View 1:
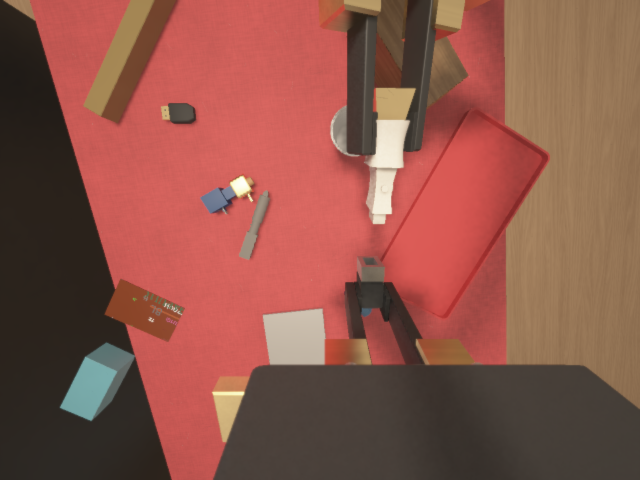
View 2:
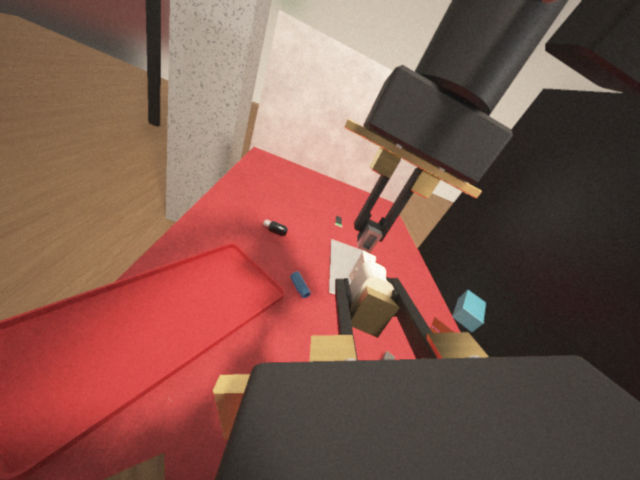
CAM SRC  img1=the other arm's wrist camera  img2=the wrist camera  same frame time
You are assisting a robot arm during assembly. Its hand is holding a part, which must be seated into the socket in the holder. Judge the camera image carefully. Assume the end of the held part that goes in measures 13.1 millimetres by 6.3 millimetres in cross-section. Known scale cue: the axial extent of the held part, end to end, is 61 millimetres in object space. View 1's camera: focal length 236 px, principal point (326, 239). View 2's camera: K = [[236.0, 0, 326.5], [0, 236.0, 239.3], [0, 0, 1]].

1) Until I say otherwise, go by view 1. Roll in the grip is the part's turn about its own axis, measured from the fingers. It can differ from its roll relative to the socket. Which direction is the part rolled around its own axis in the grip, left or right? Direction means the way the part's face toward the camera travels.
left

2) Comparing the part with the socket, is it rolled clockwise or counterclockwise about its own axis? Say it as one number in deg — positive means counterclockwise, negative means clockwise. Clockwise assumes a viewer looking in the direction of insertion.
0

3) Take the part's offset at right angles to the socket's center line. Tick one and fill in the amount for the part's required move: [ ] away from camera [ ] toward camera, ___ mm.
Toward camera, 8.7 mm

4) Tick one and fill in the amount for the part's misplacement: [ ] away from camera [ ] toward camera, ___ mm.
Away from camera, 8.7 mm

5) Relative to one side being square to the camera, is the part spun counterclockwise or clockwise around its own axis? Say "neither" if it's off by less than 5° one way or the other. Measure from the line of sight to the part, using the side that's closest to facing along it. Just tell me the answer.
counterclockwise

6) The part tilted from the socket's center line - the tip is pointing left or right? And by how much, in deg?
left, 3°

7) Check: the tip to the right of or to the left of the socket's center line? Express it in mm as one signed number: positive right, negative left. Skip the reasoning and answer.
2.4

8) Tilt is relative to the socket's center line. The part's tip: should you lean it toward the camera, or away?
toward

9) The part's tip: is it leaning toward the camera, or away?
away
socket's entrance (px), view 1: (370, 261)
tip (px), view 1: (376, 220)
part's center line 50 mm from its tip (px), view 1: (387, 120)
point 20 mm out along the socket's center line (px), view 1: (371, 224)
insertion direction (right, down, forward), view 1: [0.00, 0.97, 0.23]
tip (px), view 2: (360, 262)
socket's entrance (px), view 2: (369, 242)
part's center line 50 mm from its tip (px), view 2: (370, 302)
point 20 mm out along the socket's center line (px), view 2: (371, 255)
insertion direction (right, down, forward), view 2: [0.10, -0.48, 0.87]
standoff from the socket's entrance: 21.3 mm
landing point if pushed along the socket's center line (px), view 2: (360, 247)
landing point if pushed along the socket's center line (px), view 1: (374, 256)

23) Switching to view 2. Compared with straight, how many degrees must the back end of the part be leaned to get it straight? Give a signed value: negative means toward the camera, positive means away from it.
+9°

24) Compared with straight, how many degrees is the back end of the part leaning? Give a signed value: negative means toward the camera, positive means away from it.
-9°

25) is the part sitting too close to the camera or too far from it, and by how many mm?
too far from the camera, 4.4 mm

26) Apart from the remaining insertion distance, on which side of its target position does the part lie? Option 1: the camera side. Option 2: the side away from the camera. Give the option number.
2
